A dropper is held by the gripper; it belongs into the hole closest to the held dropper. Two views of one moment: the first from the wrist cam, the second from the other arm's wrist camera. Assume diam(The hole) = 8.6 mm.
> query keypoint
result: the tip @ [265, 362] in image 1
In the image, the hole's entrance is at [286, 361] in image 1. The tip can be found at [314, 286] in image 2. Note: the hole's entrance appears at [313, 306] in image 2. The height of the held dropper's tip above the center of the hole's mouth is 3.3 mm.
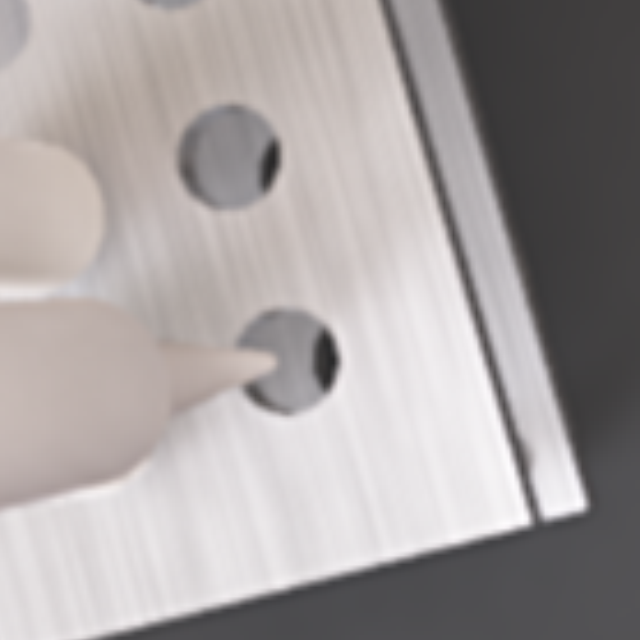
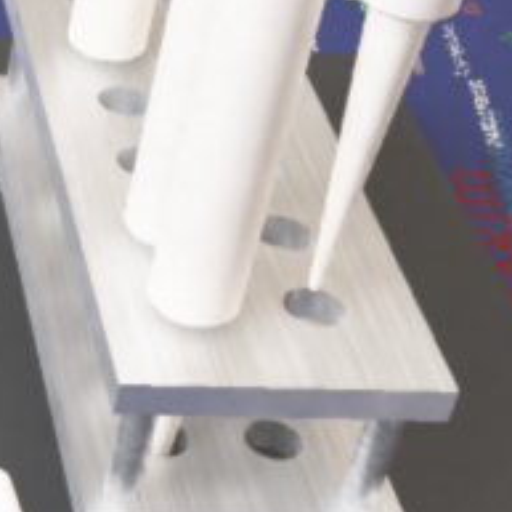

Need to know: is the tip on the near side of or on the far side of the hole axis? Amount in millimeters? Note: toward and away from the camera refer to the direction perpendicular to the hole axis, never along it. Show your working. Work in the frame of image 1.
Image 1: tip at [265, 362], hole at [286, 361]
Image 2: tip at [314, 286], hole at [313, 306]
Let g be the gap along the axis, d the offset away from image 1's camera, and s the offset downward in image 1
s ≈ 0.0 mm
In image 1 it looks 1.6 mm out along the axis: 0.26 g + 0.96 d = 1.6
In image 2 it looks 2.6 mm out along the axis: 0.82 g - 0.09 d - 0.56 s = 2.6
Solving: g = 3.3 mm, d = 0.8 mm
Answer: 0.8 mm to the far side
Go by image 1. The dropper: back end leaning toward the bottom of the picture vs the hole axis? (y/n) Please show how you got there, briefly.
Tip at [265, 362]
50 mm back along its center line: [50, 397]
If it were straight, that would be at [48, 365]
The difference has a component of 31.7 px toward the bottom of the picture
At about 15.84 px/mm, that's 31.7 / 15.84 = 2.0 mm
Its back end leans asin(2.0 / 50) = 2° that way, so its tip points toward the top of the picture
Answer: Yes
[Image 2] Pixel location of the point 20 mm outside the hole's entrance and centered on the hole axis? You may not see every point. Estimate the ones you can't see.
[351, 182]
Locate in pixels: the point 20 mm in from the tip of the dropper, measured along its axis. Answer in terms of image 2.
[352, 163]
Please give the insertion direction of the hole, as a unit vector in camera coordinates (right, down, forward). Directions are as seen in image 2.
[-0.10, 0.76, 0.64]
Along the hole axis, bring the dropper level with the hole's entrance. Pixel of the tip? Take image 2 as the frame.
[308, 305]
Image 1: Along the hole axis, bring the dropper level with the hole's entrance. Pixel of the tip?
[277, 361]
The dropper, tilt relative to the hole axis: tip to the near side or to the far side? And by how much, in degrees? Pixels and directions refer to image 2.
2° to the far side
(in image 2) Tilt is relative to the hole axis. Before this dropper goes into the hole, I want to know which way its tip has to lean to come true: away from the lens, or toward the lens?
Toward the lens
